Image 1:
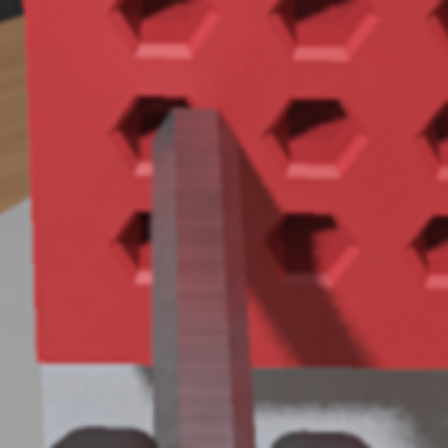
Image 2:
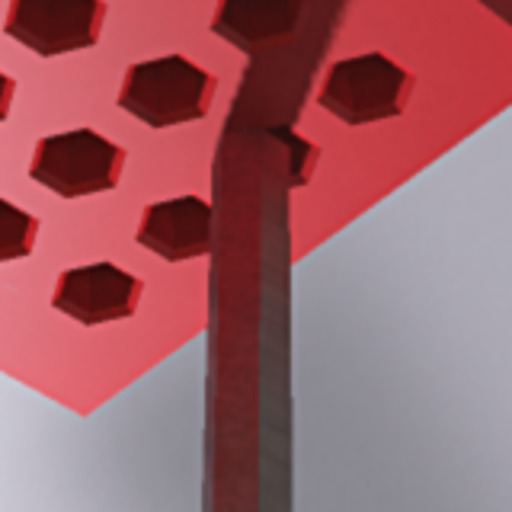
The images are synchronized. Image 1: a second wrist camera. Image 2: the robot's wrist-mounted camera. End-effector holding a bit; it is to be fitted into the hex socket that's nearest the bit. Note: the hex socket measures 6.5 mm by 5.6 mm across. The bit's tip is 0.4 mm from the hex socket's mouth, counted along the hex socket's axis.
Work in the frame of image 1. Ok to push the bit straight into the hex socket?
No. Tilt the bit's tail end 5.1° away from the camera, pivoting on its tip. Shift the bit 2 mm left. Then guide it straight in.
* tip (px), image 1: (194, 138)
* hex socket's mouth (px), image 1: (162, 135)
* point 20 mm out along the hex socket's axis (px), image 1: (159, 304)
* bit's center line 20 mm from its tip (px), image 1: (199, 285)
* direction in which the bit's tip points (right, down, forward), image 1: [-0.02, -0.57, 0.82]
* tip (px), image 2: (250, 150)
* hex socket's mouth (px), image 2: (272, 160)
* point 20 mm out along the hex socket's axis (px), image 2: (293, 372)
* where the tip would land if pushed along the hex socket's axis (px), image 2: (250, 146)
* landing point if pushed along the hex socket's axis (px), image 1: (194, 135)
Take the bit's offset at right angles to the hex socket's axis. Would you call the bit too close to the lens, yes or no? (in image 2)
Yes
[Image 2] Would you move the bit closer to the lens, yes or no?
No
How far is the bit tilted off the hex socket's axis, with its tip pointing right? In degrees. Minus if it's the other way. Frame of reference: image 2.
4.2
